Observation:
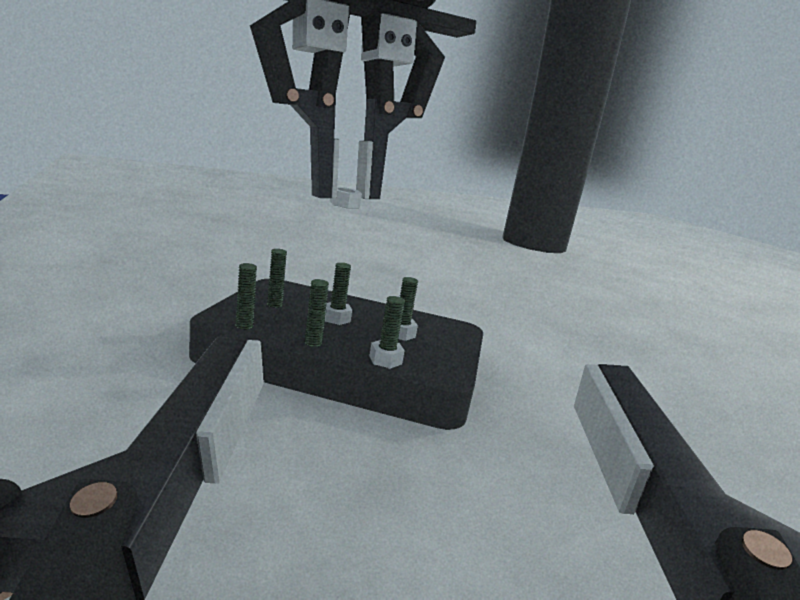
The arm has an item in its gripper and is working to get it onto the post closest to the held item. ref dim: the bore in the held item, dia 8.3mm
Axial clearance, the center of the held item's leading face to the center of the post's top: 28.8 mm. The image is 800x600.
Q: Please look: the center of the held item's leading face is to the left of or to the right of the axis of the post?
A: left
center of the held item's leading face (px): (344, 204)
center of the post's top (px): (343, 264)
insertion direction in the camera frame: [-0.15, 0.93, 0.34]
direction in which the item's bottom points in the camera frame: [-0.18, 0.91, 0.37]
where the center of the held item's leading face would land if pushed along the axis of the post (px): (337, 264)
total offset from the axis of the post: 3 mm
